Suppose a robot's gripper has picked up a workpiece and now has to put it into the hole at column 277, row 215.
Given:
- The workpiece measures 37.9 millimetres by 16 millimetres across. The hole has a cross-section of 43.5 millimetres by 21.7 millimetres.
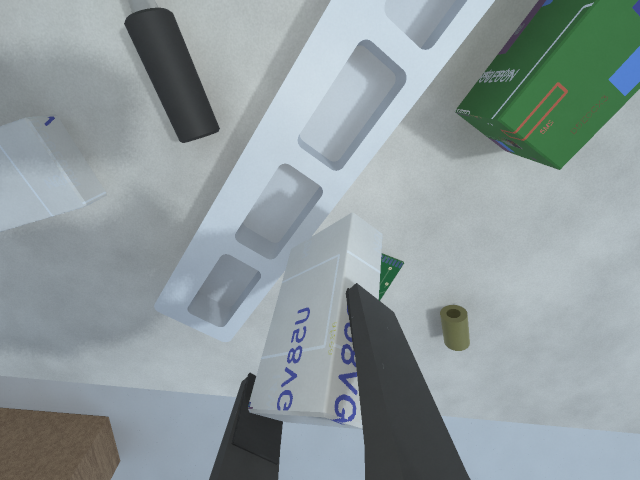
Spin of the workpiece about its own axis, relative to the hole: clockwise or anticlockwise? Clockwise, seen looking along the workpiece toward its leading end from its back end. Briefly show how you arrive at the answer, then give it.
Across its leading end, its midline runs from (320, 232) to (346, 249)
Matched to the hole, that would run from (318, 233) to (347, 248)
So it's rolled about 7° clockwise
Answer: Clockwise
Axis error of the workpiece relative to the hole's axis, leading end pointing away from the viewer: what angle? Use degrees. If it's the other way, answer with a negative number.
-28
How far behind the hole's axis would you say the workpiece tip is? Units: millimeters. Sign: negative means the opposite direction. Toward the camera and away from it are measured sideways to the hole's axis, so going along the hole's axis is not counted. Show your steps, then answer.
Leading end at (333, 240), hole at (277, 215)
Gap along the axis ≈ 15.8 mm
Pushed straight in, it lands at (331, 224)
Its miss has a component of 4.4 px away from the viewer
Scale that way ≈ 2.07 px/mm
Offset = 4.4 / 2.07 = 2.1 mm
Answer: +2.1
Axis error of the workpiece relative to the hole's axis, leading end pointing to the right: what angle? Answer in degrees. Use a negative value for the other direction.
+7
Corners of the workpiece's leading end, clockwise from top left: (293, 248), (353, 212), (380, 232), (318, 262)
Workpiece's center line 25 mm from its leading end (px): (323, 297)
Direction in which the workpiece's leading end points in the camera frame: [0.17, -0.80, 0.58]
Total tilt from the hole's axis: 29 deg
